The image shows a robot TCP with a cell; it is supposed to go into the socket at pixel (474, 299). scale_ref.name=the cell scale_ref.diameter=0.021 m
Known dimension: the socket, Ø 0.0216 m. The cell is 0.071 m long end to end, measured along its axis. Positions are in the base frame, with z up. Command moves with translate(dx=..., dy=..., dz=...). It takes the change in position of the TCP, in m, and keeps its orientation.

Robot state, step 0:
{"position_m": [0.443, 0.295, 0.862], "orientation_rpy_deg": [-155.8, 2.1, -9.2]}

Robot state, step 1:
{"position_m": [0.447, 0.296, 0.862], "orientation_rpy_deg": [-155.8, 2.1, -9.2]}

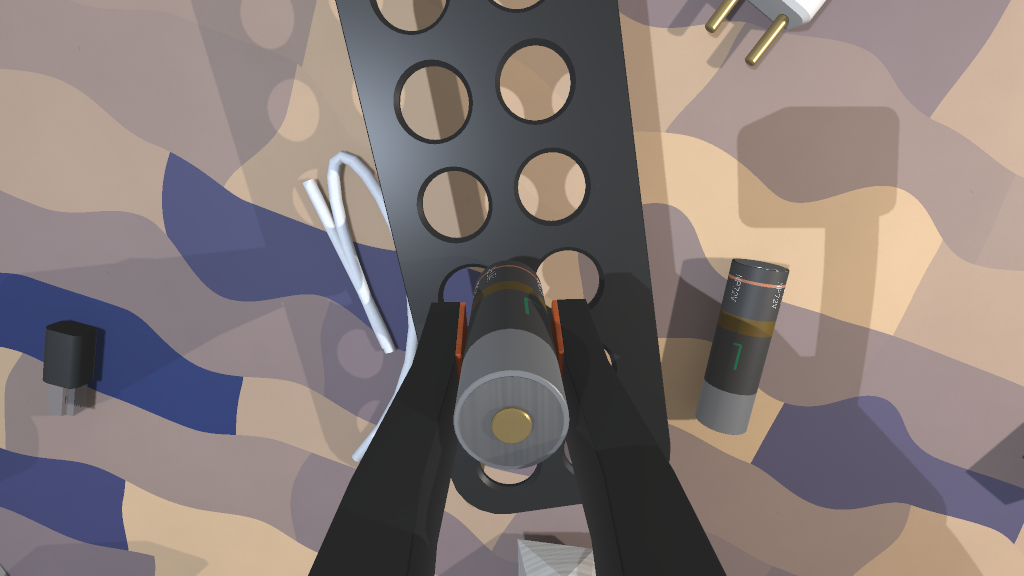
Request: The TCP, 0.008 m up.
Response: translate(dx=0.000, dy=0.000, dz=0.008)

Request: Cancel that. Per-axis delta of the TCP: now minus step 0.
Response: [0.004, 0.001, 0.000]

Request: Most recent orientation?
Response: [-155.8, 2.1, -9.2]
